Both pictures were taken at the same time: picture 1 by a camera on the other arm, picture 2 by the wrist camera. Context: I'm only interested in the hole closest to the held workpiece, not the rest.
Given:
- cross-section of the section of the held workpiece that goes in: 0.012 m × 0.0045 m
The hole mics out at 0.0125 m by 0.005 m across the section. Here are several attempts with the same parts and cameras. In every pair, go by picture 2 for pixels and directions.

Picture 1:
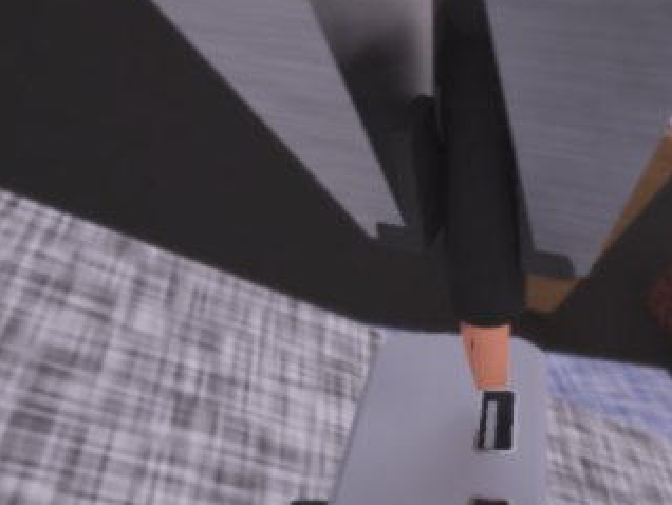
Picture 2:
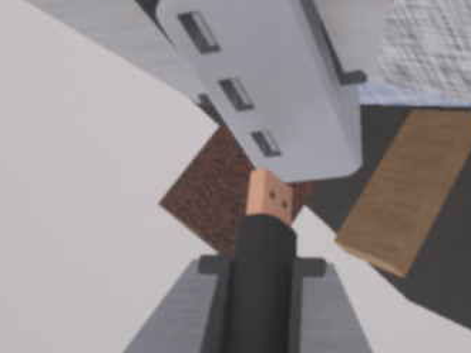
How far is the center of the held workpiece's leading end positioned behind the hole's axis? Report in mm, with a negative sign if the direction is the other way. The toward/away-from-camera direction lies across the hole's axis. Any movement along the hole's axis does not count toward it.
0
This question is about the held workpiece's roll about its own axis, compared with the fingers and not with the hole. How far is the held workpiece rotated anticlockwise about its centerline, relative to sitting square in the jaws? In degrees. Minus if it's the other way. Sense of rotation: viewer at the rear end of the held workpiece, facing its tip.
31
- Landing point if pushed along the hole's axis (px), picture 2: x=275, y=145

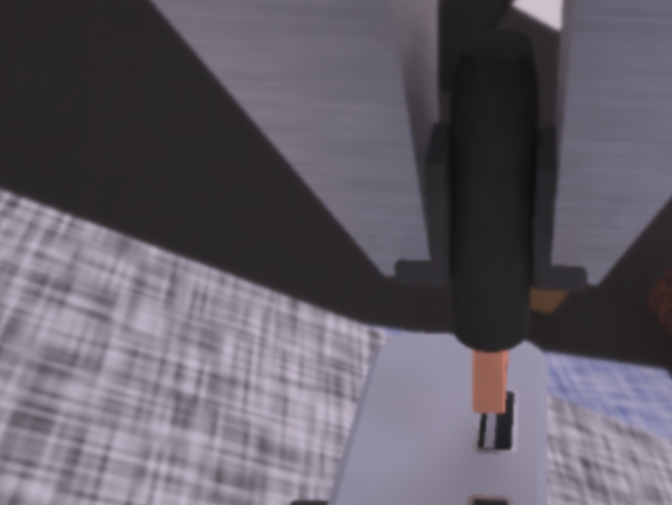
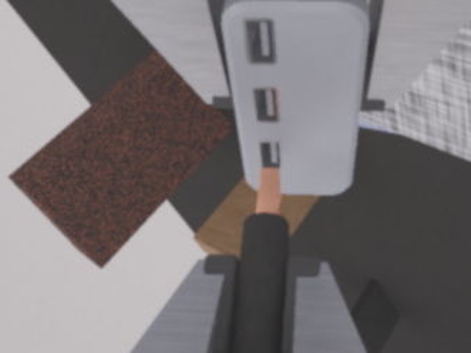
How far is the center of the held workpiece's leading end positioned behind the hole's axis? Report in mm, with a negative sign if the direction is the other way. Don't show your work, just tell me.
-2
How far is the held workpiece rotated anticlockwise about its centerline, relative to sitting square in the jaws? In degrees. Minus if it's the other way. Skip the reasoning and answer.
0
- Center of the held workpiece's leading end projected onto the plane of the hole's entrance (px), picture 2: x=273, y=152

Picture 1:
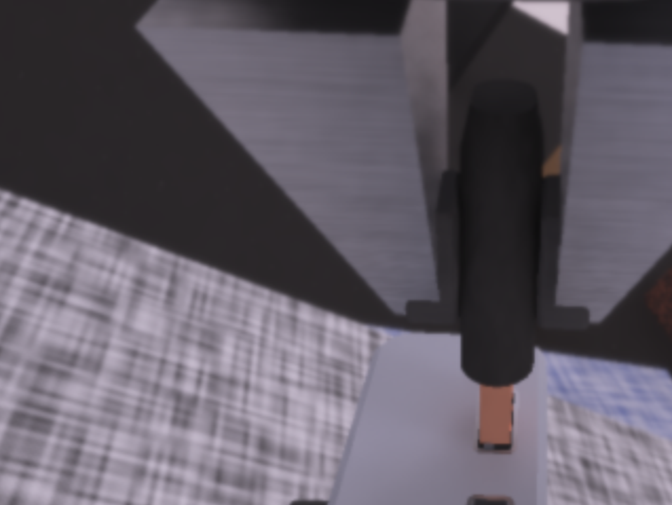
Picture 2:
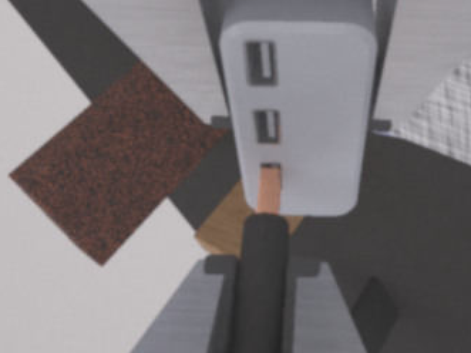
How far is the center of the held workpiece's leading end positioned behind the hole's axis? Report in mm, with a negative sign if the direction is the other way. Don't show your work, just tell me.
0
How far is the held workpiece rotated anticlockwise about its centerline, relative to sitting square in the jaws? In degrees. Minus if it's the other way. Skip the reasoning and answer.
0
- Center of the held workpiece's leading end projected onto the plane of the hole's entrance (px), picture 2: x=271, y=177
